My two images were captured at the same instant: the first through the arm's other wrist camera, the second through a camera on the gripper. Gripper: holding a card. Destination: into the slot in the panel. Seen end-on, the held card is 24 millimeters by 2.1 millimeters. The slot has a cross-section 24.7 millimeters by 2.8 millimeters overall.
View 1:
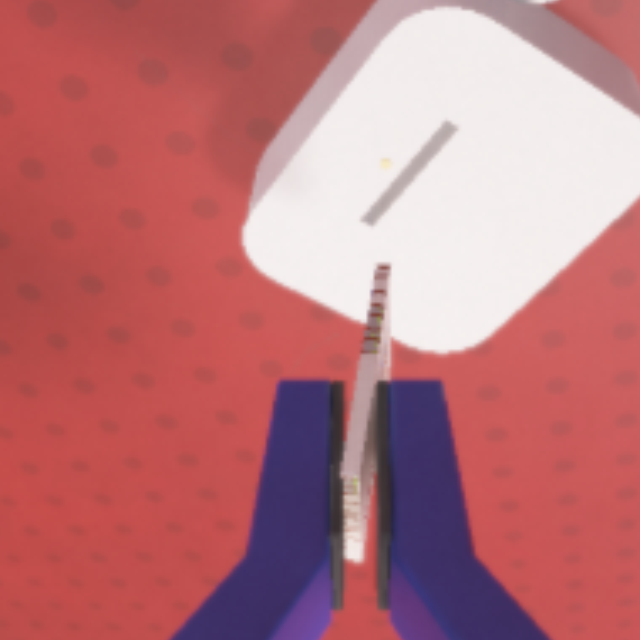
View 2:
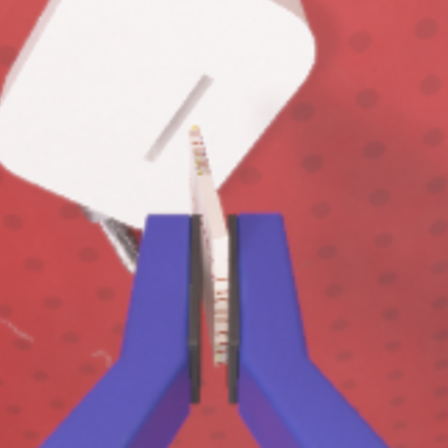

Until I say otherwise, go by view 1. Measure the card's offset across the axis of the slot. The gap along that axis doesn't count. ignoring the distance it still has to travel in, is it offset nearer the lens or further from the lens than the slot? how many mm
further from the lens, 4.1 mm
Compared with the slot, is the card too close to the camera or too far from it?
Too far
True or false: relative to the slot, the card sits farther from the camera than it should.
True
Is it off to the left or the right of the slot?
left
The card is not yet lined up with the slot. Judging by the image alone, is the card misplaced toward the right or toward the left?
Toward the left
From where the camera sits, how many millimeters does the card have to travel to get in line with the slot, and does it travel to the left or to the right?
2.8 mm, to the right
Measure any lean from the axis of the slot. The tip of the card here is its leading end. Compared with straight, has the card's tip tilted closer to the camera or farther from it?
Closer to the camera.
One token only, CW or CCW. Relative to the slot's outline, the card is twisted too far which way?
CCW
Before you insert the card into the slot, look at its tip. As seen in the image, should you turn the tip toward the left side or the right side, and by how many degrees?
The left side, 5 degrees
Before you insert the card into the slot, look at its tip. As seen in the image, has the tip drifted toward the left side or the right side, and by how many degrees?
The right side, 5 degrees
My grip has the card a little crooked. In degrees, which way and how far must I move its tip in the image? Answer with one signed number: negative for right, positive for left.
5°
